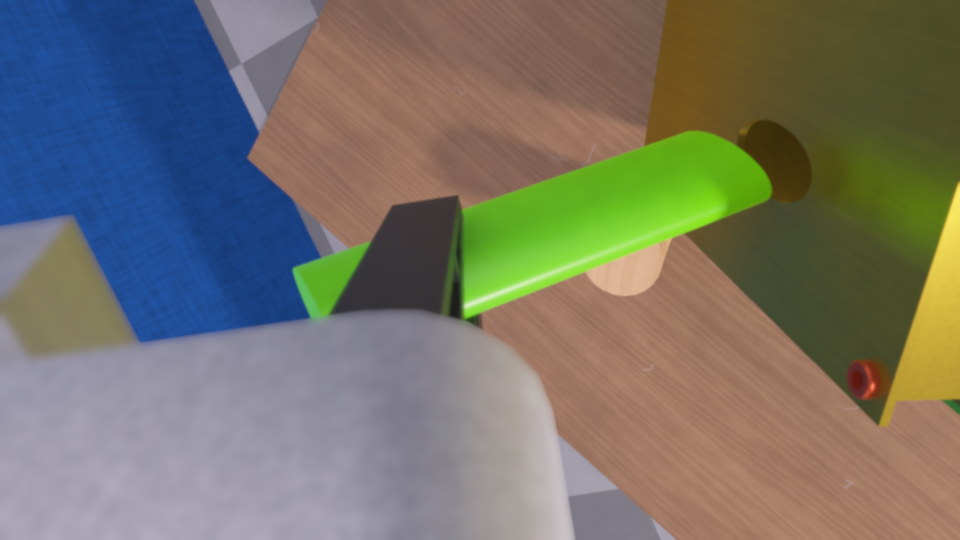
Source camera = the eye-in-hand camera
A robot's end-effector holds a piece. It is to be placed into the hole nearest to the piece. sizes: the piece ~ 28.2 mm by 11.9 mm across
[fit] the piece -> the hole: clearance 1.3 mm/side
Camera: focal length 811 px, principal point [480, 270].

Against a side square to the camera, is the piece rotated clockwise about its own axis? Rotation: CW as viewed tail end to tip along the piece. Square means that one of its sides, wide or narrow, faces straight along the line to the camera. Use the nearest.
Yes
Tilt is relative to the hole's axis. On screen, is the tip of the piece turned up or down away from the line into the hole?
up
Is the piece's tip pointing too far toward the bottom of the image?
No
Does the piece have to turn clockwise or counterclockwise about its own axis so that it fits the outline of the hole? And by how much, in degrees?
4° counterclockwise
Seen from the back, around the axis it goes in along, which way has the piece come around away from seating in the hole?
Clockwise
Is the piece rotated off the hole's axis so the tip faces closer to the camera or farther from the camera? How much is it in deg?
11° farther
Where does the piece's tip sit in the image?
[721, 165]
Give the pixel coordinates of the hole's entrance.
[771, 159]
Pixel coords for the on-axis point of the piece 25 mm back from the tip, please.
[614, 204]
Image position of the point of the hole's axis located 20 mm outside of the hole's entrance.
[677, 157]
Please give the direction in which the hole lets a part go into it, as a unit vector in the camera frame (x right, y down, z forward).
[0.99, 0.00, 0.17]
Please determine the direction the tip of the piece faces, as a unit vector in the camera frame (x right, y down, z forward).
[0.90, -0.33, 0.29]
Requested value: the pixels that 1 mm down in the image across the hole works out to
5.0
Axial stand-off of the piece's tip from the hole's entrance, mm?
11 mm
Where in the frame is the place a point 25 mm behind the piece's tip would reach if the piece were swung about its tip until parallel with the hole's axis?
[600, 163]
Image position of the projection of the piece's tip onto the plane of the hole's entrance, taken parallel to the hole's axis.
[774, 167]
